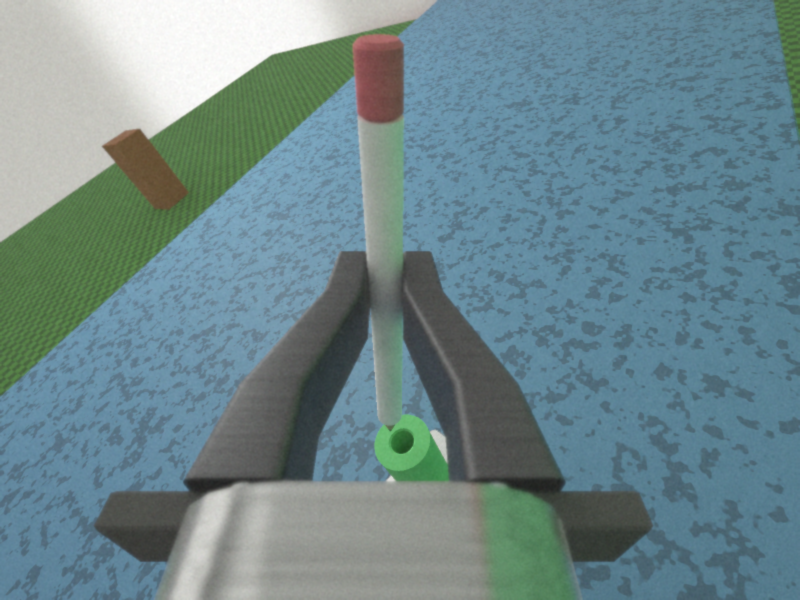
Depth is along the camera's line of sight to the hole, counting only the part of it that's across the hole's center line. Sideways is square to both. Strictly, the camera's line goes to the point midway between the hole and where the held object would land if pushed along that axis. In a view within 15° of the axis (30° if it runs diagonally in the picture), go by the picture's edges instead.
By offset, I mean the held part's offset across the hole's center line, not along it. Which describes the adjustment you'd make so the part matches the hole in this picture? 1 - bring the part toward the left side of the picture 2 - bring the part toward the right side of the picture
2
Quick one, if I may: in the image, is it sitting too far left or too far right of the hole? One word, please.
left
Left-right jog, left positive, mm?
-1.4 mm
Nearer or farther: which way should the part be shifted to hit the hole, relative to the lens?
Nearer
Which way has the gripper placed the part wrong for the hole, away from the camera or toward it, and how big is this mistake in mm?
Away from the camera, 3.5 mm.
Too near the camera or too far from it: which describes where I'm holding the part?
Too far from it.
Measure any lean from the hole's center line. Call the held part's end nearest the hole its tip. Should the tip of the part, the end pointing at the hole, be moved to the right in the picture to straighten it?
Yes
